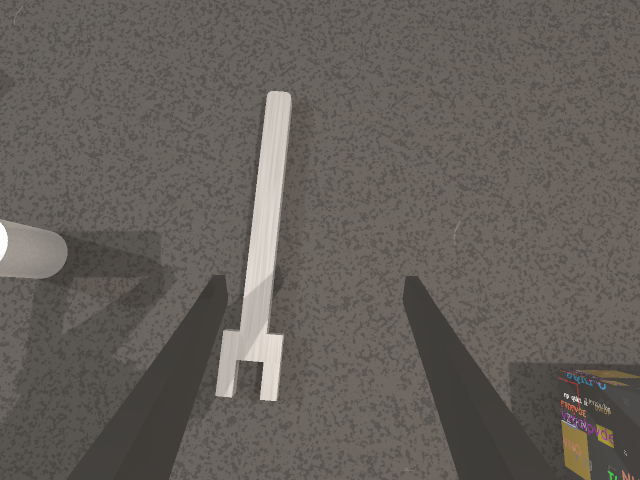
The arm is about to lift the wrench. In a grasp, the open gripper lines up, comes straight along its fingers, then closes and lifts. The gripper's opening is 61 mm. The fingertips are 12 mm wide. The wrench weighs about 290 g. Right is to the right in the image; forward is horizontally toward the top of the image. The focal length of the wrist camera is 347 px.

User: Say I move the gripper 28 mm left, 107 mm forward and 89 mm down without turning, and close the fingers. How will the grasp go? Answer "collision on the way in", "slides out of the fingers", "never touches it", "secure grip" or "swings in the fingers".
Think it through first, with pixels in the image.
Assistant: Open fingertips: (224, 121) and (319, 122)
Their height above the table: 20 mm
Way in: clear.
Between the pads: nothing. They close 8 mm short of it.
Answer: never touches it
